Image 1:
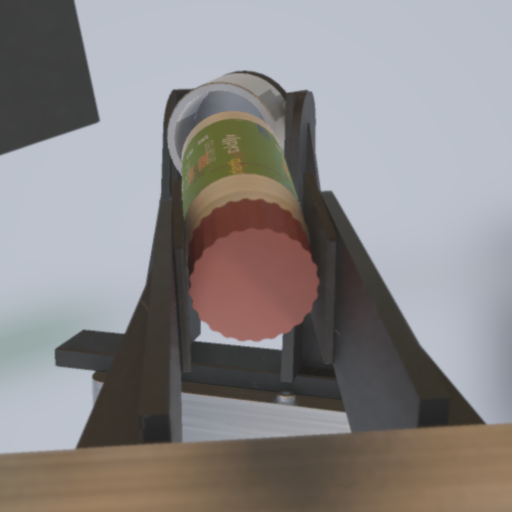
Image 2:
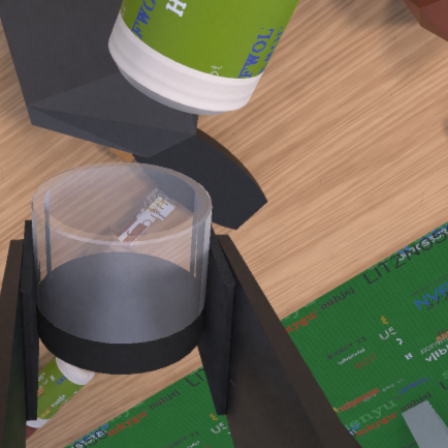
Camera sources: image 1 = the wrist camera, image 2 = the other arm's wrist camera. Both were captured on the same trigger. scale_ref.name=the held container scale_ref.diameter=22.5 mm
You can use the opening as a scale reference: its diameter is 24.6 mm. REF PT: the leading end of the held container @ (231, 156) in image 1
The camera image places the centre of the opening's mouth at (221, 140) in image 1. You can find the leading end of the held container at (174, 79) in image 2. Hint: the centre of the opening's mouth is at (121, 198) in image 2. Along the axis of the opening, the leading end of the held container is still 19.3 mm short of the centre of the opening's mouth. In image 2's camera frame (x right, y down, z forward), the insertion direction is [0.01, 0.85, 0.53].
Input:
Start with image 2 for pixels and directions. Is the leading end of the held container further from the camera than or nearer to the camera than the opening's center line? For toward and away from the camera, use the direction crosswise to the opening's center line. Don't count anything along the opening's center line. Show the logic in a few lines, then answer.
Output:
Image 2: leading end at (174, 79), opening at (121, 198)
Image 1: leading end at (231, 156), opening at (221, 140)
Let g be the gap along the axis, d the offset away from image 2's camera, and s the offset to the right in image 2
s ≈ 7.7 mm
In image 2 it looks 17.7 mm out along the axis: 0.89 g + 0.45 d - 0.01 s = 17.7
In image 1 it looks 0.2 mm out along the axis: 0.33 g - 0.62 d - 0.71 s = 0.2
Solving: g = 19.4 mm, d = 1.2 mm
Final answer: Further
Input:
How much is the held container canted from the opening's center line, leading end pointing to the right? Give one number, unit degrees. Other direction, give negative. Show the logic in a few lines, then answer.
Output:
Leading end at (174, 79)
10 mm back along its center line: (201, 18)
If it were straight, that would be at (178, 11)
The difference has a component of 23.4 px to the right
At about 7.06 px/mm, that's 23.4 / 7.06 = 3.3 mm
Its tail end leans asin(3.3 / 10) = 19° that way, so its leading end points to the left
Final answer: -19
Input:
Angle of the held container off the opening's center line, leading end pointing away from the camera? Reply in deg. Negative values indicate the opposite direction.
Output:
7
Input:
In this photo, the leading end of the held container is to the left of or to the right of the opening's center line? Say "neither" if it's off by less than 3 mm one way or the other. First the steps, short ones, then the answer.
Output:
Leading end at (174, 79), opening at (121, 198)
Gap along the axis ≈ 19.3 mm
Pushed straight in, it lands at (169, 196)
Its miss has a component of 48.3 px to the right
Scale that way ≈ 6.26 px/mm
Offset = 48.3 / 6.26 = 7.7 mm
Final answer: Right
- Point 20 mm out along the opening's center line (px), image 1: (197, 157)
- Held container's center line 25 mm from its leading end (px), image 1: (238, 200)
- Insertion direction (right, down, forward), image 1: [0.28, -0.33, 0.90]
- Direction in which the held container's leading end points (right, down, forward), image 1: [-0.04, -0.47, 0.88]
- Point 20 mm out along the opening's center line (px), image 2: (122, 77)
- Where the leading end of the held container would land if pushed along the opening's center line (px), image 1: (251, 140)
